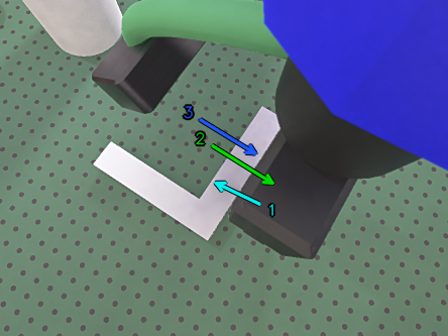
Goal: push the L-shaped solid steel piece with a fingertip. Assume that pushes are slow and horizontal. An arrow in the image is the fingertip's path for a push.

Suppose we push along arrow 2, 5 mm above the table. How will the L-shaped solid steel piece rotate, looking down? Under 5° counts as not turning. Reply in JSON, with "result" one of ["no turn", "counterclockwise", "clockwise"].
{"result": "clockwise"}
